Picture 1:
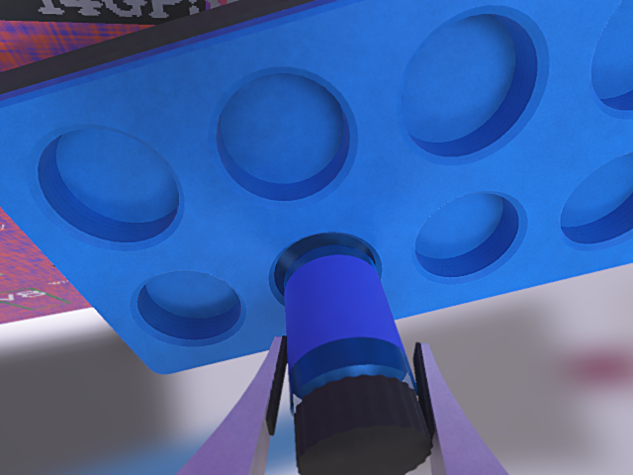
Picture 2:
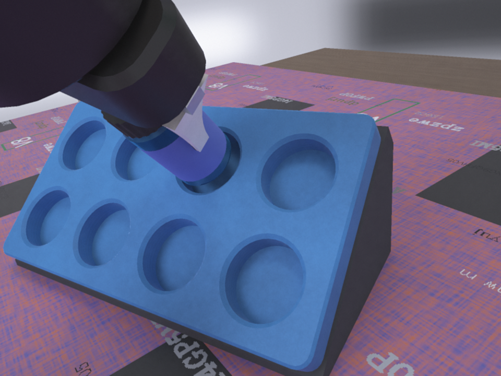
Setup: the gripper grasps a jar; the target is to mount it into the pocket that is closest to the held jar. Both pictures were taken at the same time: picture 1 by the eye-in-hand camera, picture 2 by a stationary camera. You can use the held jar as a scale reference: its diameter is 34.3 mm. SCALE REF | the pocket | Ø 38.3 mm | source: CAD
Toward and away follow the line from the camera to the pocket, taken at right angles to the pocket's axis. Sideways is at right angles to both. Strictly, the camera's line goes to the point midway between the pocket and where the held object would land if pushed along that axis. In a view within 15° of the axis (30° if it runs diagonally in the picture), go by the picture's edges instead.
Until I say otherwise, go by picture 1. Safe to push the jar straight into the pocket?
No. Move the jar 0.0015 m to the left. Then guide it straight in.
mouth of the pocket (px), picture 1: [325, 277]
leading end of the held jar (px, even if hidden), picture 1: [330, 277]
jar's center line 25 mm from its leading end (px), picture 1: [340, 331]
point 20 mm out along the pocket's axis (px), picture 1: [333, 319]
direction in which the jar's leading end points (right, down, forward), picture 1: [-0.10, -0.60, 0.79]
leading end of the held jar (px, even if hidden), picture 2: [205, 158]
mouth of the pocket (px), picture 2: [207, 159]
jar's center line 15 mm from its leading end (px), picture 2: [190, 145]
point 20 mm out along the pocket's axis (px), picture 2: [187, 141]
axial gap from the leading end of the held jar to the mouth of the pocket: 0.0002 m
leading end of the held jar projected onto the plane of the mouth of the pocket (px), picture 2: [205, 159]
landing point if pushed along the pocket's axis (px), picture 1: [330, 277]
